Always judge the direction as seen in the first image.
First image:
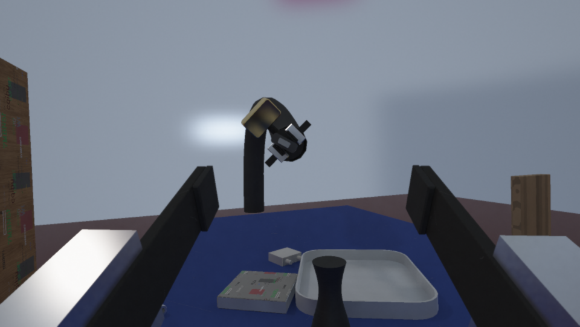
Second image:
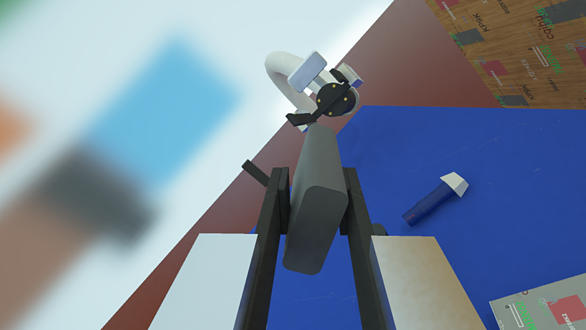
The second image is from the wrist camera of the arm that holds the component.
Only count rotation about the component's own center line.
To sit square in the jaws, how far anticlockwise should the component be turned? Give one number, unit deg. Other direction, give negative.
-17
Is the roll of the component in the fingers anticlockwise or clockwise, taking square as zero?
anticlockwise
